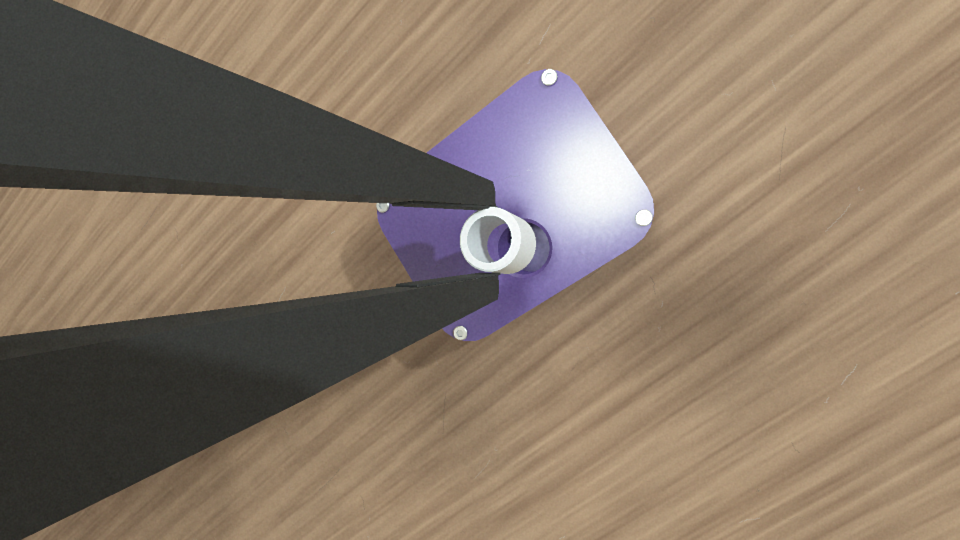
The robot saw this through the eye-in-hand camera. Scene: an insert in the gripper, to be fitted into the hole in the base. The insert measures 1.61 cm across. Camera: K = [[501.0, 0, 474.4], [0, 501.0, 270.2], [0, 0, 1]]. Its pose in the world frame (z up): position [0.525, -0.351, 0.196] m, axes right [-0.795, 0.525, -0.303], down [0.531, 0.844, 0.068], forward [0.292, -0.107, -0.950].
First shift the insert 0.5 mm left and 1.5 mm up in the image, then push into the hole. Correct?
No. That move goes the wrong way. Tilt the insert's tail end 4° right and 6° down in the image, pivoting on its leading end. Shift the insert 0.5 mm left and 1.5 mm down in the image. Then slide it straight in.

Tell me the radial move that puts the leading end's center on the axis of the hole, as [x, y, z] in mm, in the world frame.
[1.3, 1.0, 0.0]

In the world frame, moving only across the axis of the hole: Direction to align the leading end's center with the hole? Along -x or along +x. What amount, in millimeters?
1.3 mm +x

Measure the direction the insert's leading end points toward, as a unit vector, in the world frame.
[0.00, 0.14, -0.99]

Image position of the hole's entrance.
(522, 248)

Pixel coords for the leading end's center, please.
(507, 244)

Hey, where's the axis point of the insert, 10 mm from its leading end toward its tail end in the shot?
(495, 240)

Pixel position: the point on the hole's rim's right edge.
(548, 248)

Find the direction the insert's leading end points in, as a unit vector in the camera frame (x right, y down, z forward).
[0.37, 0.05, 0.93]

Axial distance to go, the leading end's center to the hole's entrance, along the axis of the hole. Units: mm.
Hard to tell from nearly end-on: about 12 to 29 mm. A side view would settle it.

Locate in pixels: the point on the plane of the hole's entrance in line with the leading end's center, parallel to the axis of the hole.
(524, 243)
